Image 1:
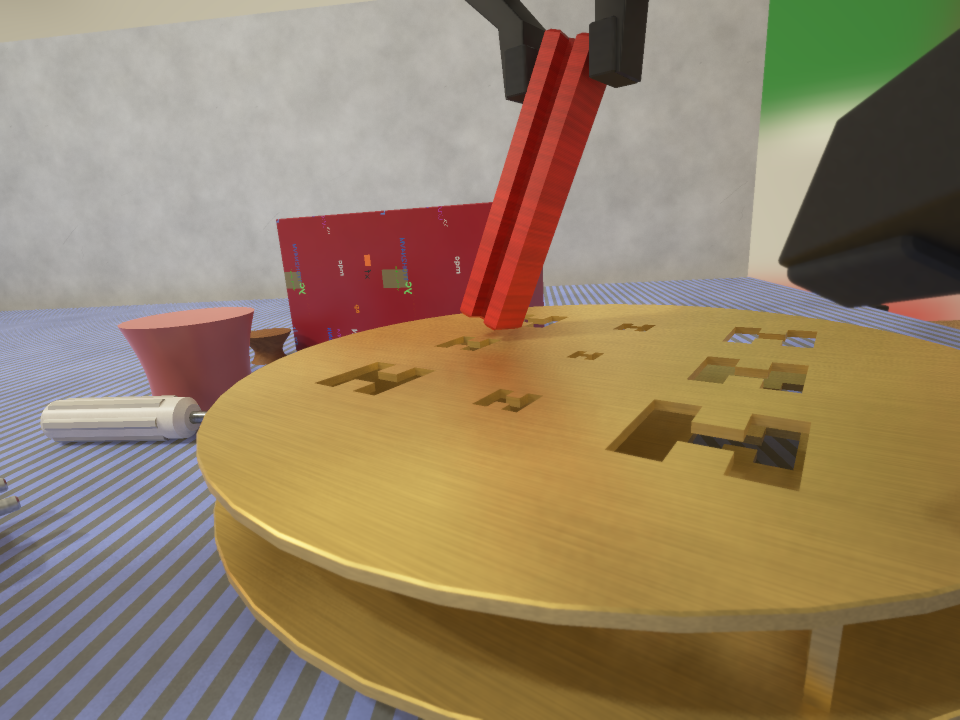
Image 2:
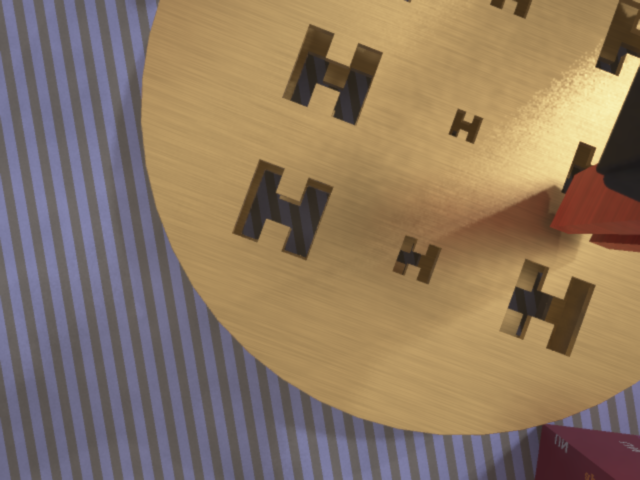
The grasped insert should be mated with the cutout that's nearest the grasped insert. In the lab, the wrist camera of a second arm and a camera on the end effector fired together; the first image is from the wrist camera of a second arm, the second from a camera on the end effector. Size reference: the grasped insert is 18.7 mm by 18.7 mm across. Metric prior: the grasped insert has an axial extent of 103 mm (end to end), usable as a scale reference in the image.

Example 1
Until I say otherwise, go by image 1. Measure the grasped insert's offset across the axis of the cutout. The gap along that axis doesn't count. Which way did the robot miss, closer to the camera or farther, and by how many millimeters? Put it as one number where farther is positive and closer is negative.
+10.7 mm

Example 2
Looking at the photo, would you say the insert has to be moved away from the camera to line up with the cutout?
No

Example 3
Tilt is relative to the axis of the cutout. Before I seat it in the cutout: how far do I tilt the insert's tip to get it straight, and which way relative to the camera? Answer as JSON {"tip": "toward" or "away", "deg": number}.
{"tip": "toward", "deg": 5.4}

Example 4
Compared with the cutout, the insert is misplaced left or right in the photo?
Right

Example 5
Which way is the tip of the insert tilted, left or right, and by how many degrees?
Left, 20.5 degrees
